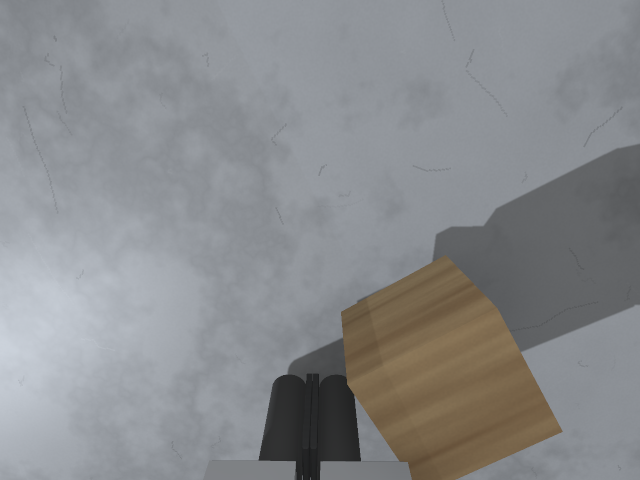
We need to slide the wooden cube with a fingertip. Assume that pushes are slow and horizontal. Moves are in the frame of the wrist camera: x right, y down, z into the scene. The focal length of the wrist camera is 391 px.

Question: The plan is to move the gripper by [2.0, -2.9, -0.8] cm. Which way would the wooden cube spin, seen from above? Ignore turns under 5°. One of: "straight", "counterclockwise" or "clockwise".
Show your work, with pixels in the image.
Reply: The push goes from [313, 391] to [372, 317].
In the image, it goes mostly up.
The center of mass is at [435, 362]. Projected to the push's height, it's at [422, 336].
The push's line passes left of the center of mass.
Pushing up, left of the center of mass, turns it clockwise.
Answer: clockwise

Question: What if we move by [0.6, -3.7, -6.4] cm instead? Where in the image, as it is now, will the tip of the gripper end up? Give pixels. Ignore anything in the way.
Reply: [338, 331]

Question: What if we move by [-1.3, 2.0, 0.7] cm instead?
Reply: [278, 437]
